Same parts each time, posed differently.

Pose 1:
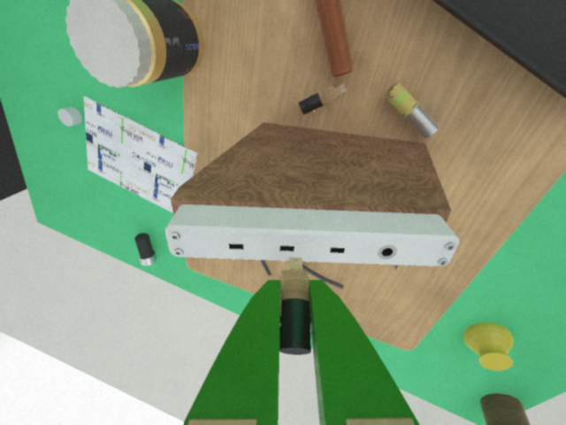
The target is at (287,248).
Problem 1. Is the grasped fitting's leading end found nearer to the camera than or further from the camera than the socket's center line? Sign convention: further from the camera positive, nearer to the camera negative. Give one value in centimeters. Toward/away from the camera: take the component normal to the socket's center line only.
0.01

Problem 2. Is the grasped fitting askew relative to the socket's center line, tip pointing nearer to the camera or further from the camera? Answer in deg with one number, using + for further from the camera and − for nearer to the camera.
-10
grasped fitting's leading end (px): (295,259)

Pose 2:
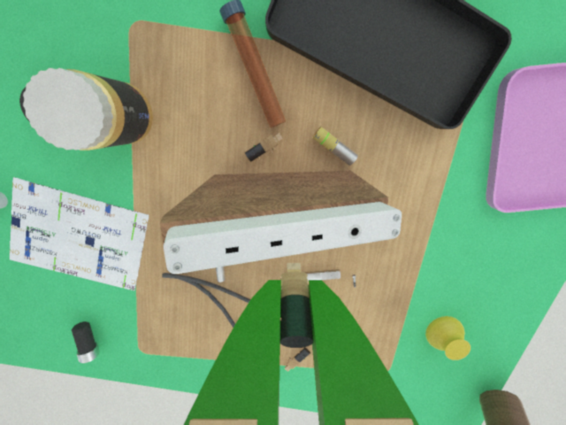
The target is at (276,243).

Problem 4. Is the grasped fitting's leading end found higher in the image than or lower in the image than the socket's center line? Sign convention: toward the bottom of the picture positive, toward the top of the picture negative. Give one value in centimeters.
-0.05

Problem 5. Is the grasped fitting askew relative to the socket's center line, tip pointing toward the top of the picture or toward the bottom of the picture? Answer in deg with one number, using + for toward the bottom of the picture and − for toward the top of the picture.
-12
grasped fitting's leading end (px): (293,264)

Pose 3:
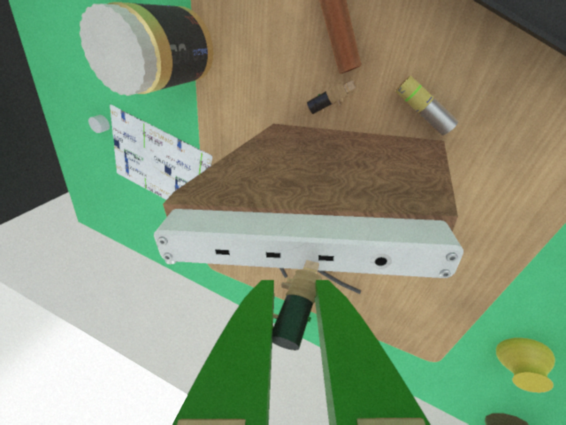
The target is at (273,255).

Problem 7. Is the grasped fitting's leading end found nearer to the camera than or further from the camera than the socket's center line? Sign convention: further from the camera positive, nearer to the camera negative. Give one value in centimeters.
0.10

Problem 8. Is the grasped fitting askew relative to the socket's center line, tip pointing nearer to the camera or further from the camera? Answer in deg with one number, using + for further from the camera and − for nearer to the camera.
-3
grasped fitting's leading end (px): (312,263)

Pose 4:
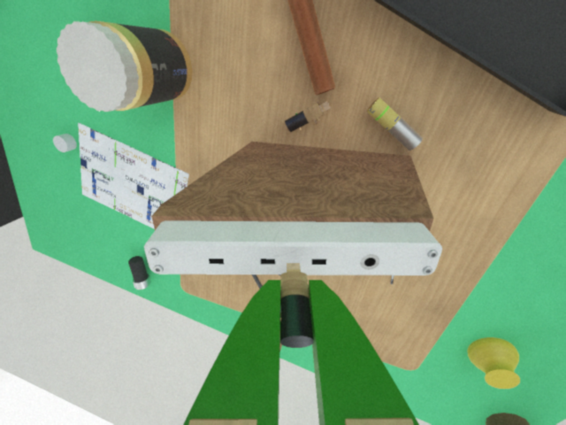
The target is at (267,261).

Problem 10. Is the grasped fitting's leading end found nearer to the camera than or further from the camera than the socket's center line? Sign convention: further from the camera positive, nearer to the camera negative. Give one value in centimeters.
-0.04

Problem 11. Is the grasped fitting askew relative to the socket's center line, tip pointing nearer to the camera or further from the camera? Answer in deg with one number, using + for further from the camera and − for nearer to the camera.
0
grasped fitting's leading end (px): (293,264)

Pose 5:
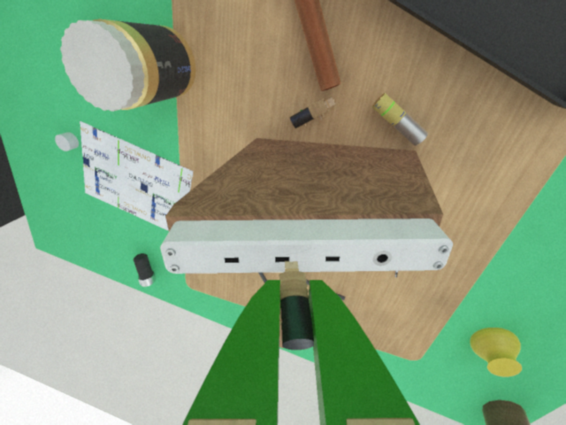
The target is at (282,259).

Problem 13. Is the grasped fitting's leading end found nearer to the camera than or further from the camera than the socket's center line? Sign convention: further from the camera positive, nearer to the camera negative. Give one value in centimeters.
-0.18

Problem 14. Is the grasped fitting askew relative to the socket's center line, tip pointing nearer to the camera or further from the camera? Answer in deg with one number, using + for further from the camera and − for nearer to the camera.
-2
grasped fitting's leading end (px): (291,263)

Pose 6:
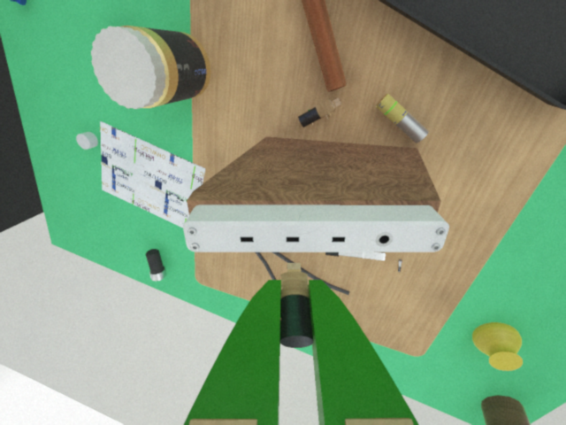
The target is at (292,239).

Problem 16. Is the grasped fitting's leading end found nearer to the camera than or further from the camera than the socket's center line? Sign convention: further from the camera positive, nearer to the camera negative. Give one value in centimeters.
0.00

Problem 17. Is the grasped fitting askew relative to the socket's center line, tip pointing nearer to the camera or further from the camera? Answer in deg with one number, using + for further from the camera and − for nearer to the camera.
0
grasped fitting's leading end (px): (293,264)

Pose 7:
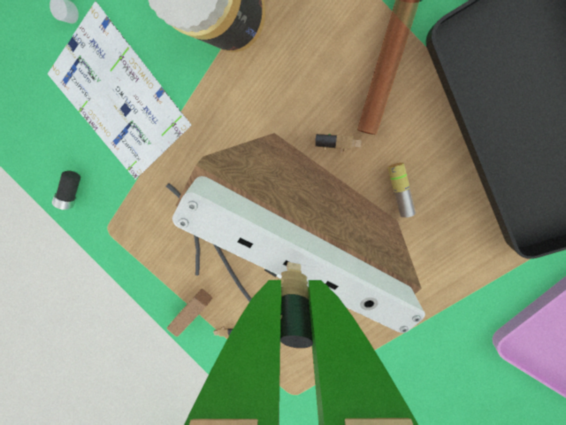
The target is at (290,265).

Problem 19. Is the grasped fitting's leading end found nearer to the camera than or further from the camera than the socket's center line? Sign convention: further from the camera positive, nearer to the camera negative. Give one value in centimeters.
-0.21

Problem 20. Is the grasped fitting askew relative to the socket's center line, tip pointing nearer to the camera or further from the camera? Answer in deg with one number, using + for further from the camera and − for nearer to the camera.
0
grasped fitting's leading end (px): (293,264)

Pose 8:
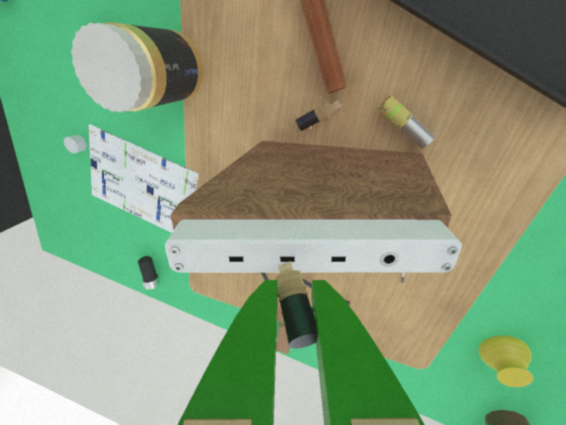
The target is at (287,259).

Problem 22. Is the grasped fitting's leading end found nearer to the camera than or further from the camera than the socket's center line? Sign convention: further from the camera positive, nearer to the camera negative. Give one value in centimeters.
0.05

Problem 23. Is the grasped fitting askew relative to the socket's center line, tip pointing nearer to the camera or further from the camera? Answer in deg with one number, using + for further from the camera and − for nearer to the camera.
0
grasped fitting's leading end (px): (284,265)
